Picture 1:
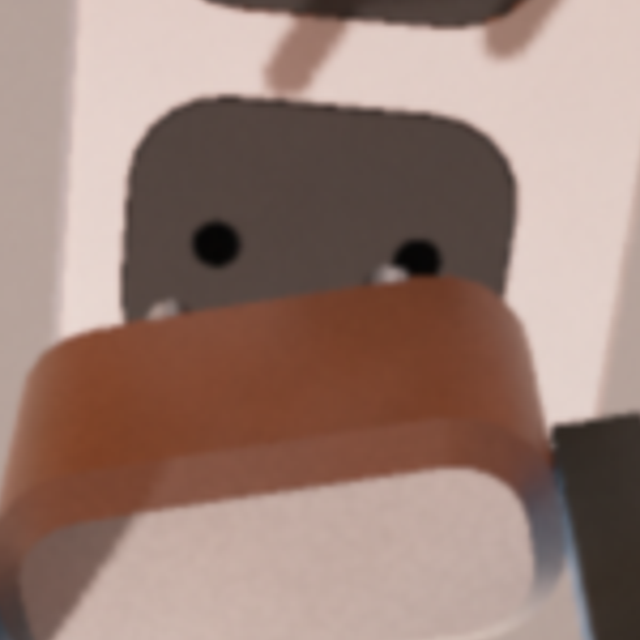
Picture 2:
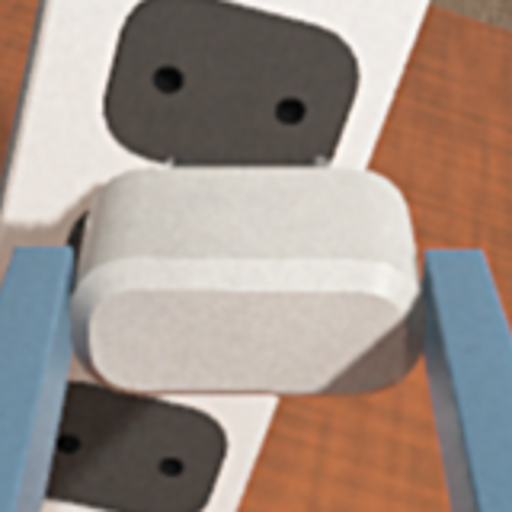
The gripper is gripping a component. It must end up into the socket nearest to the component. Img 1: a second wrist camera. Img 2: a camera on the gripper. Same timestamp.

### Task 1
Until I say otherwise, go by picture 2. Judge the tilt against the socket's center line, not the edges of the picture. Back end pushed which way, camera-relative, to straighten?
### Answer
Away from the camera.

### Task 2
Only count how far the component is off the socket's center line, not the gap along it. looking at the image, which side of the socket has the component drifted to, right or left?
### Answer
right

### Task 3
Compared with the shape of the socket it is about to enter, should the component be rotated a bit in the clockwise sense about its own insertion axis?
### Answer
Yes

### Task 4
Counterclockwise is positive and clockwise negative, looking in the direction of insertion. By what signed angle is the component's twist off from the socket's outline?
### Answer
+15.4°

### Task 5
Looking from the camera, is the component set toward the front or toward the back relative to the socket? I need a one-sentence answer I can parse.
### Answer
It is set toward the back.

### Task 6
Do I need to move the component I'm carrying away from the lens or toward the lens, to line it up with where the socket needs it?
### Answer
I need to move it toward the lens.

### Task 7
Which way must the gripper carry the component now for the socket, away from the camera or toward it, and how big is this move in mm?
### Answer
Toward the camera, 2.6 mm.
